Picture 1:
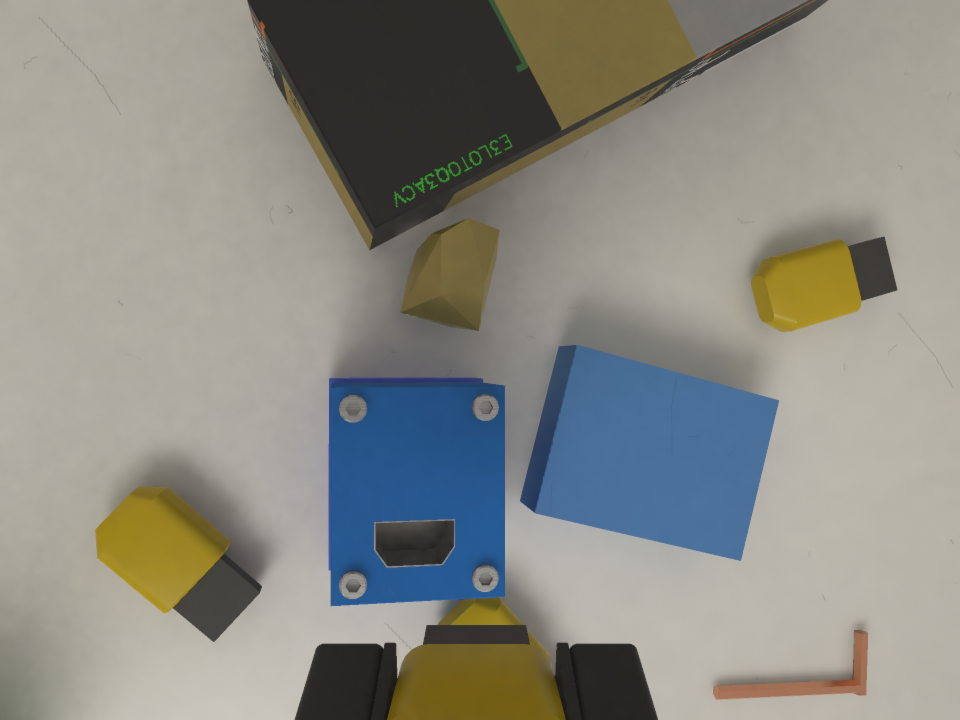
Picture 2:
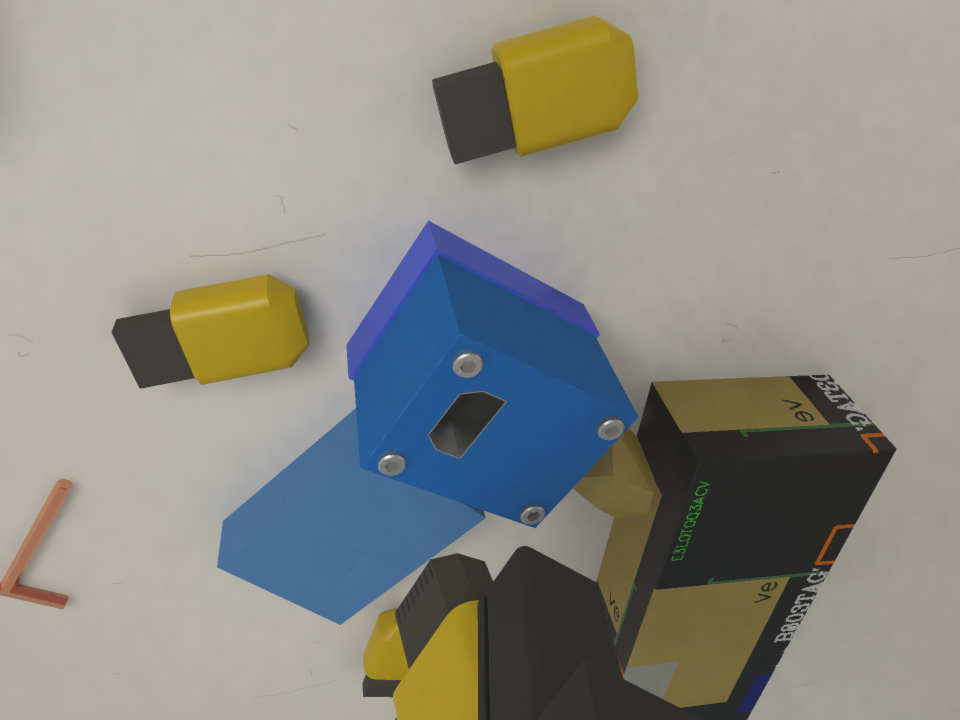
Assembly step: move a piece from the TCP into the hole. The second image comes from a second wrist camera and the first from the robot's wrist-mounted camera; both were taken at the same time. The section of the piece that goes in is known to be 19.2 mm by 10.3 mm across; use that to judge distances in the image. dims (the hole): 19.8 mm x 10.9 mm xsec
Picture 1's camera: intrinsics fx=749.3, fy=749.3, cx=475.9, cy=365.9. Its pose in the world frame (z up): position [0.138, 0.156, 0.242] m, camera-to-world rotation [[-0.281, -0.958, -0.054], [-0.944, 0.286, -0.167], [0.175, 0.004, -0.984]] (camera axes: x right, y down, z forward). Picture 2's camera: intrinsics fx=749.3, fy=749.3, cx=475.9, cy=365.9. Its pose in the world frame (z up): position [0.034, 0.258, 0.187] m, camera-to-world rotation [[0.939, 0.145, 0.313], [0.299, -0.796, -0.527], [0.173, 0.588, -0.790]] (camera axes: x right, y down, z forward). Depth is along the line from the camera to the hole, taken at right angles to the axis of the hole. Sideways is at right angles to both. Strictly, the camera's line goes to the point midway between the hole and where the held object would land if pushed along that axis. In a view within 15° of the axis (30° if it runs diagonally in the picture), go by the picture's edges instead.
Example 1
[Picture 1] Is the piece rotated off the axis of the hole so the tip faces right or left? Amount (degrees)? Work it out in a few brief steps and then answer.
Tip at [476, 651]
20 mm back along its center line: [476, 696]
If it were straight, that would be at [497, 696]
The difference has a component of 19.2 px left
At about 6.1 px/mm, that's 19.2 / 6.1 = 3.1 mm
Its rear end leans asin(3.1 / 20) = 9° that way, so its tip points right
=> Right, 9°
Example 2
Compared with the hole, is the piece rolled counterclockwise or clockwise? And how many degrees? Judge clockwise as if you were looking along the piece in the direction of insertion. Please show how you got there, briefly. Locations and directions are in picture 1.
Across its tip, its midline runs from [426, 651] to [526, 651]
Matched to the hole, that would run from [426, 651] to [526, 651]
So it's rolled about 0°
=> 0°
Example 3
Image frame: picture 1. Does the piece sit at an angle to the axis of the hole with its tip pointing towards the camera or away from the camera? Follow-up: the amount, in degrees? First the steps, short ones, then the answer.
Tip at [476, 651]
20 mm back along its center line: [476, 696]
If it were straight, that would be at [497, 696]
The difference has a component of 9.1 px towards the camera
At about 5.82 px/mm, that's 9.1 / 5.82 = 1.6 mm
Its rear end leans asin(1.6 / 20) = 5° that way, so its tip points away from the camera
=> Away, 5°
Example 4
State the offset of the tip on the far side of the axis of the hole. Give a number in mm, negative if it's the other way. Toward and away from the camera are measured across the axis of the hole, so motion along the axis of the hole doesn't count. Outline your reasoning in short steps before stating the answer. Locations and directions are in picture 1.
Picture 1: tip at [476, 651], hole at [414, 543]
Picture 2: tip at [435, 591], hole at [463, 422]
Let g be the gap along the axis, d the offset away from picture 1's camera, and s the offset to the right in picture 1
s ≈ 2.9 mm
In picture 1 it looks 23.4 mm out along the axis: 0.25 g + 0.97 d - 0.03 s = 23.4
In picture 2 it looks 29.4 mm out along the axis: 0.67 g - 0.27 d + 0.7 s = 29.4
Solving: g = 45.8 mm, d = 12.4 mm
=> 12.4
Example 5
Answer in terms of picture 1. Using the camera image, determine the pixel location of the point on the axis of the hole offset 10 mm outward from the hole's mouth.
[418, 553]
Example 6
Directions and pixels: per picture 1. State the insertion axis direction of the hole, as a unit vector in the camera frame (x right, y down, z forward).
[-0.18, 0.00, 0.98]
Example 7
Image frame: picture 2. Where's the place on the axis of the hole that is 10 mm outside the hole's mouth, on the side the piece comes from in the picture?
[470, 451]
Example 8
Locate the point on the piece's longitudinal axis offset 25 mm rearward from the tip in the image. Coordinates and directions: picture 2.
[471, 703]
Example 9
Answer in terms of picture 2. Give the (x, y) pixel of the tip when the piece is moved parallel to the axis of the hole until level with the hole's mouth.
[410, 430]
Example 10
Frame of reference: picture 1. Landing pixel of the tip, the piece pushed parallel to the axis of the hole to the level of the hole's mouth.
[444, 582]
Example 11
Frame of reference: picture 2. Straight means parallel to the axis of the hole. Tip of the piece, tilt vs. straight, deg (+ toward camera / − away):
-7°
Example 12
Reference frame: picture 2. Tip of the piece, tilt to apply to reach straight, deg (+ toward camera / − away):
7°
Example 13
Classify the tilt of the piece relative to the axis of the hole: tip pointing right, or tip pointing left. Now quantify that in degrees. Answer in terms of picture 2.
Left, 7°
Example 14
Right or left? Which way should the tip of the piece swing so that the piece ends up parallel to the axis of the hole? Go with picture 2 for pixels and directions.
Right
